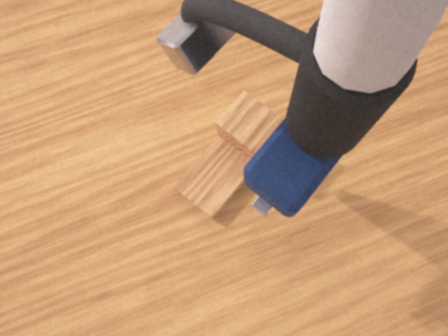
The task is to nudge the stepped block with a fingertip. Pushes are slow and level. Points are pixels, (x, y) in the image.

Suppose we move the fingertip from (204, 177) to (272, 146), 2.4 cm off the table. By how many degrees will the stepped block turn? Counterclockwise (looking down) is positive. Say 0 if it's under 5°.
20
